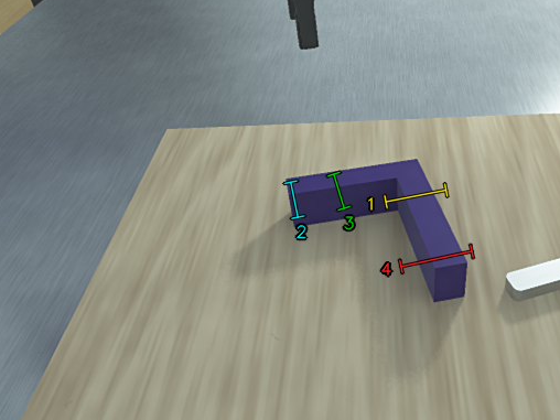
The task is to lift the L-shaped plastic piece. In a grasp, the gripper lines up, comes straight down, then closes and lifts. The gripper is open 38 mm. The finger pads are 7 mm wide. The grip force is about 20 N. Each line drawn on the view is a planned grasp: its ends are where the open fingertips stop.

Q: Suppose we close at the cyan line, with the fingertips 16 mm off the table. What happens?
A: It's held firmly, and lifts cleanly.
